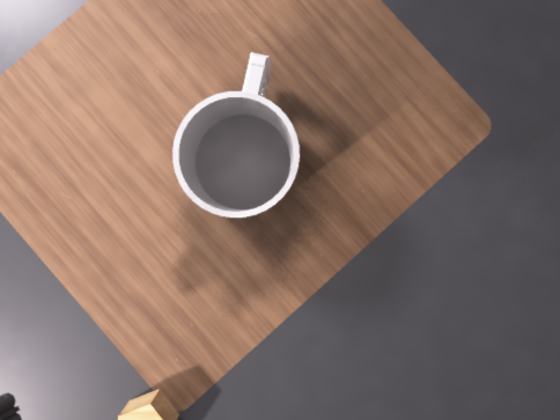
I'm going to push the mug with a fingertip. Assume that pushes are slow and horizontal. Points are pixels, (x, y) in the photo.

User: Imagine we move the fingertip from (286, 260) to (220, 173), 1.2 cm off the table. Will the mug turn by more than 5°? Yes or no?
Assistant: Yes
